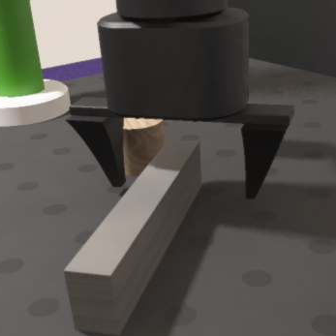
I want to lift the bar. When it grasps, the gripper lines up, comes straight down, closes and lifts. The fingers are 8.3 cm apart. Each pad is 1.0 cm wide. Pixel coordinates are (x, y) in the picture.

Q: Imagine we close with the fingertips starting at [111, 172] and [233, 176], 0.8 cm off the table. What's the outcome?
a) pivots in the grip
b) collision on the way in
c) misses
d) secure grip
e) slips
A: d
